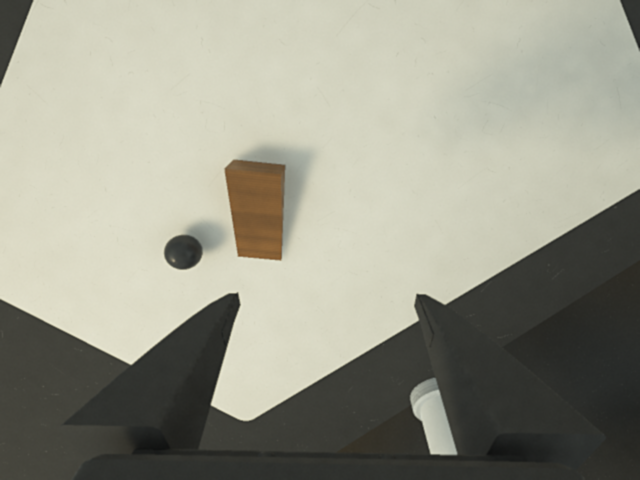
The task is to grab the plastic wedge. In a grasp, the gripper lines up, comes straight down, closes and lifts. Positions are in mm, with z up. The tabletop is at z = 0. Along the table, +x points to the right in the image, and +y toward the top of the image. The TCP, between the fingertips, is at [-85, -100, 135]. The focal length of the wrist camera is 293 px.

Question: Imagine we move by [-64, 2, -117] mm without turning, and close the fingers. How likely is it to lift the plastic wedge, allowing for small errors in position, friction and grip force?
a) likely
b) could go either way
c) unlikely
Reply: b

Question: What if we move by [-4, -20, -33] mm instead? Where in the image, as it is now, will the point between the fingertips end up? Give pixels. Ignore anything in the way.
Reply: [321, 288]

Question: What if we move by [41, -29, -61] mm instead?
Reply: [378, 274]
